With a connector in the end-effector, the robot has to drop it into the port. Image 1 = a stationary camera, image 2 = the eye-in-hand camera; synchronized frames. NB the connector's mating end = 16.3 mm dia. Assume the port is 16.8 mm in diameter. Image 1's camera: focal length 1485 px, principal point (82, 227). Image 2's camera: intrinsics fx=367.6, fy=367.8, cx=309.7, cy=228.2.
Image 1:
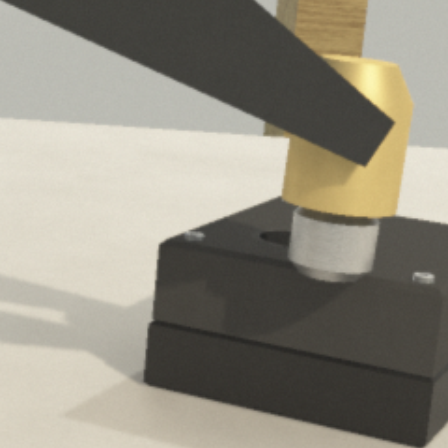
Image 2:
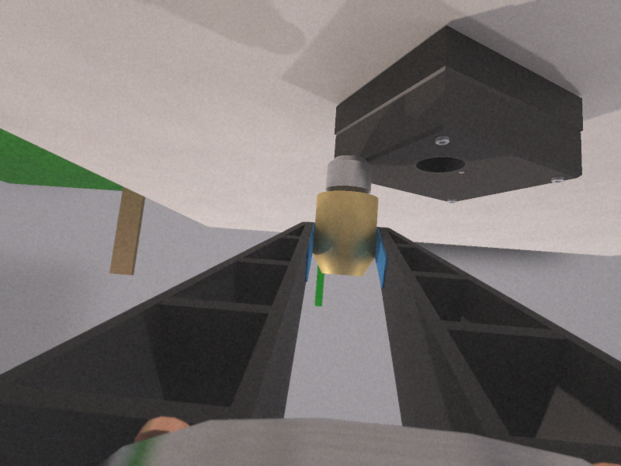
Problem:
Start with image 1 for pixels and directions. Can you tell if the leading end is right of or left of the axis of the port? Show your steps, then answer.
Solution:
Leading end at (328, 274), port at (298, 239)
Gap along the axis ≈ 0.3 mm
Pushed straight in, it lands at (327, 276)
Its miss has a component of 33.4 px right
Scale that way ≈ 4.95 px/mm
Offset = 33.4 / 4.95 = 6.7 mm
=> right

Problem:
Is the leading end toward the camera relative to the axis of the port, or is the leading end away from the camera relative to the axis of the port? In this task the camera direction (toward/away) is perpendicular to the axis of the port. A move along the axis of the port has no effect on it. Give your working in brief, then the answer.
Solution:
Image 1: leading end at (328, 274), port at (298, 239)
Image 2: leading end at (350, 160), port at (440, 165)
Let g be the gap along the axis, d the offset away from image 1's camera, and s the offset to the right in image 1
s ≈ 6.8 mm
In image 1 it looks -6.1 mm out along the axis: 0.98 g + 0.2 d = -6.1
In image 2 it looks -31.1 mm across the axis (right is positive): 0.88 d - 0.48 s = -31.1
Solving: g = 0.2 mm, d = -31.6 mm
=> toward
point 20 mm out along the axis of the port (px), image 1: (308, 148)
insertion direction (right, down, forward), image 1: [-0.08, 0.98, 0.21]
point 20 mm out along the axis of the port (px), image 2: (438, 219)
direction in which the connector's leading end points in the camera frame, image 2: [0.08, -0.99, 0.11]
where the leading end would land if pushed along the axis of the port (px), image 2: (350, 159)
